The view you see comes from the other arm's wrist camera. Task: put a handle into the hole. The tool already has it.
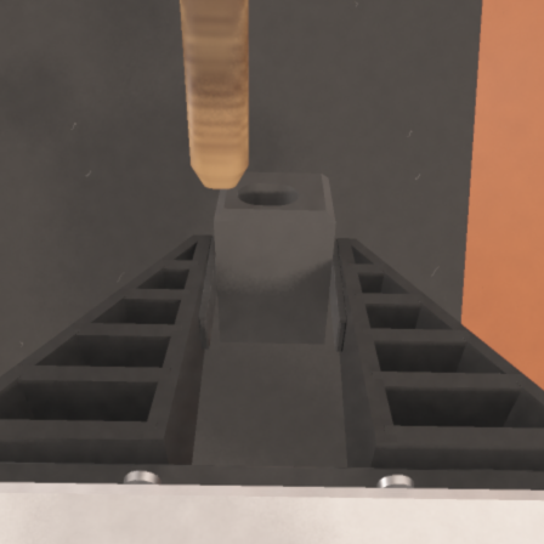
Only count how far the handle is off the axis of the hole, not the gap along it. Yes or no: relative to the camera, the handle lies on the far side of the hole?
No

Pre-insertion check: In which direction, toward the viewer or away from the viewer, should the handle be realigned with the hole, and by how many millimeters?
Away from the viewer, 16 mm

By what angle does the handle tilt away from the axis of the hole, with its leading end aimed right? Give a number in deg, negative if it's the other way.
-1

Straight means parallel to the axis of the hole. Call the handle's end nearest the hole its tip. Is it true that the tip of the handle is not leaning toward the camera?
Yes

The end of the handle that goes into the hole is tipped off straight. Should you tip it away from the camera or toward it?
toward
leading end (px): [220, 183]
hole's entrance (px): [268, 194]
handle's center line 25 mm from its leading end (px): [215, 44]
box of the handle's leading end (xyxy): [203, 177, 237, 189]
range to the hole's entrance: 12.5 cm
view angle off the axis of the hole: 63 degrees
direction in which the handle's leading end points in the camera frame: [-0.04, 0.79, 0.61]
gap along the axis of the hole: 10 mm
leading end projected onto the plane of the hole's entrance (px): [222, 230]
